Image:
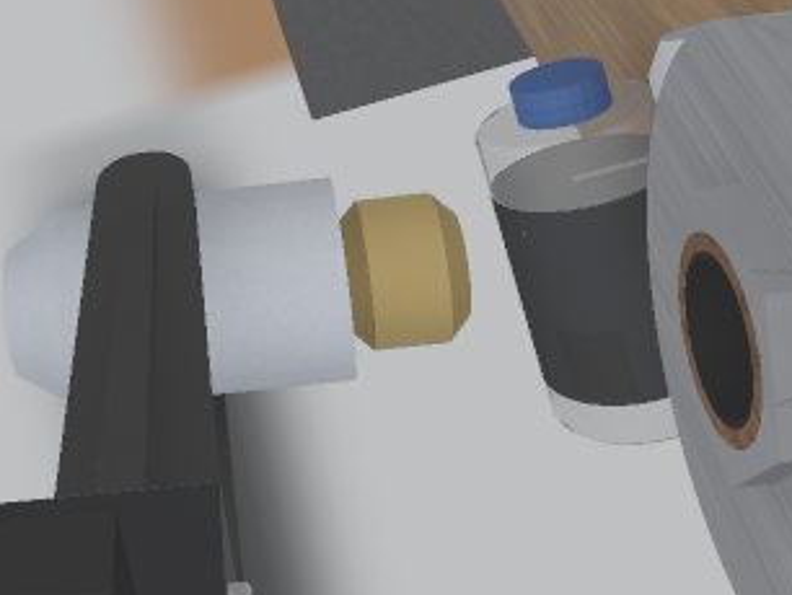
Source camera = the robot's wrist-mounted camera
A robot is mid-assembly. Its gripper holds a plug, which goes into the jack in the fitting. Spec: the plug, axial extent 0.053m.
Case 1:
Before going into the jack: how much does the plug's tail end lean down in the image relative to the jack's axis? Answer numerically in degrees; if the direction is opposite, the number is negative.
0
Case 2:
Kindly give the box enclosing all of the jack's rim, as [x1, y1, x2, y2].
[685, 250, 753, 430]
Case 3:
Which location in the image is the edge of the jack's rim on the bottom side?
[734, 430]
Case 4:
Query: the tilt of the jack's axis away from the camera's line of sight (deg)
72 degrees
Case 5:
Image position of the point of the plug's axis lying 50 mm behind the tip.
[44, 309]
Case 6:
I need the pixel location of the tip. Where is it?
[460, 264]
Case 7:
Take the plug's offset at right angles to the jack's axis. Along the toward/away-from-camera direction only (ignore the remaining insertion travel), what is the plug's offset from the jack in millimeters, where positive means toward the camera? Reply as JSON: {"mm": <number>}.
{"mm": -18.6}
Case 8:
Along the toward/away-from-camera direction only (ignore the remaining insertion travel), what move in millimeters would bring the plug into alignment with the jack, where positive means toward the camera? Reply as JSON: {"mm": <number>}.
{"mm": 18.6}
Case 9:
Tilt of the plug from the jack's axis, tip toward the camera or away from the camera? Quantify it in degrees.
0 degrees
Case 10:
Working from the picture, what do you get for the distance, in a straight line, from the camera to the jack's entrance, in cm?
14.1 cm
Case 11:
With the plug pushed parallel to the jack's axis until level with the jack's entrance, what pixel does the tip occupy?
[646, 244]
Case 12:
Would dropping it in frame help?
Yes
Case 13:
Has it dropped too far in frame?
No
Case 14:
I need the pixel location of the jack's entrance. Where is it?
[717, 339]
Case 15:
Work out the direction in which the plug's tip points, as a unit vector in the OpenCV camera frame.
[0.99, -0.12, -0.07]
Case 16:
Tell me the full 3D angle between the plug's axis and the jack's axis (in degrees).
0 degrees
